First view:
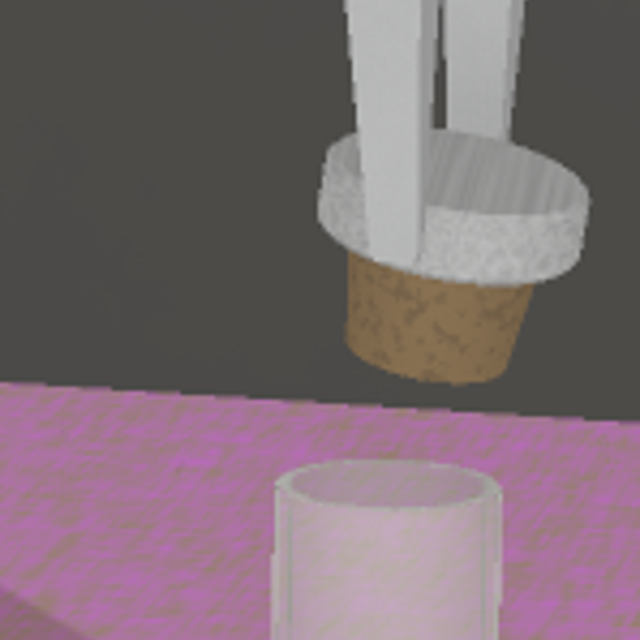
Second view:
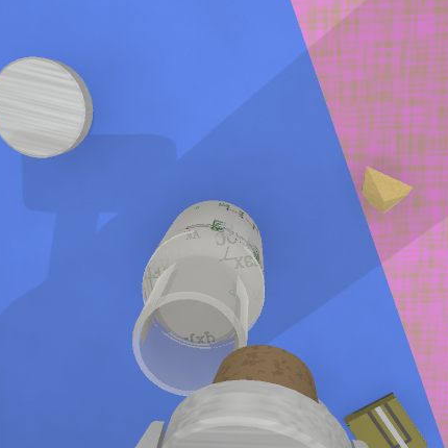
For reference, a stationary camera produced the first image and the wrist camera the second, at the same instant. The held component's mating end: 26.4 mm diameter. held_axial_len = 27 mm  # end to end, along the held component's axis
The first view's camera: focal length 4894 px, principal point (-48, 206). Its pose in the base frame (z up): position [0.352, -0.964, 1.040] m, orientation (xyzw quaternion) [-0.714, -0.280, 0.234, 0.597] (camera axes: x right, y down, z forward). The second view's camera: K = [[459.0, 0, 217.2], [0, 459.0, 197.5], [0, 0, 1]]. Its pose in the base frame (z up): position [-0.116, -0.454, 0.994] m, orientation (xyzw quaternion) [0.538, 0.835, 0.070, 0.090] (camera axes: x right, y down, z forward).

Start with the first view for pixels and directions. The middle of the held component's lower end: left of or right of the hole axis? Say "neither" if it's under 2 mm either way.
Right
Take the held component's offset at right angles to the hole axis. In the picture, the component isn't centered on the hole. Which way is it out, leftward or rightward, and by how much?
Rightward, 5.0 mm
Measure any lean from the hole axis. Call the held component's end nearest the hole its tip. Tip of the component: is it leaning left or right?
Left.
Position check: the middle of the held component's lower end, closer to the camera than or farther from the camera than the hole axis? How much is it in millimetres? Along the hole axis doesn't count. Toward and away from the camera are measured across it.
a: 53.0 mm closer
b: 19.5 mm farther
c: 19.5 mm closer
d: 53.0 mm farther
b
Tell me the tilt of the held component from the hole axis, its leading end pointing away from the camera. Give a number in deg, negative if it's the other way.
8.7
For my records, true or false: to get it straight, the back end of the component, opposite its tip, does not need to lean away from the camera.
False
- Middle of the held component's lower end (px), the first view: (426, 351)
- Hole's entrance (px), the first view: (387, 484)
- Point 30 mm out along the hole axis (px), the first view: (391, 270)
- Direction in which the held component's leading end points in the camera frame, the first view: [-0.14, 0.93, 0.33]
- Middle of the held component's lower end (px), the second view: (265, 383)
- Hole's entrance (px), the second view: (188, 346)
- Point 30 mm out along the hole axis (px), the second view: (169, 423)
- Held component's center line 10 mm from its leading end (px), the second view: (261, 418)
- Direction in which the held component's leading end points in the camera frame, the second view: [0.18, -0.38, 0.91]
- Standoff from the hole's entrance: 14.6 mm
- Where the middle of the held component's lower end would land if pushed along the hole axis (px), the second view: (263, 350)
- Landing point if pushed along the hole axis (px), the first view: (424, 453)
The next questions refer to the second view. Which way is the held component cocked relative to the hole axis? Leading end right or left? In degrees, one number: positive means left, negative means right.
-5.4
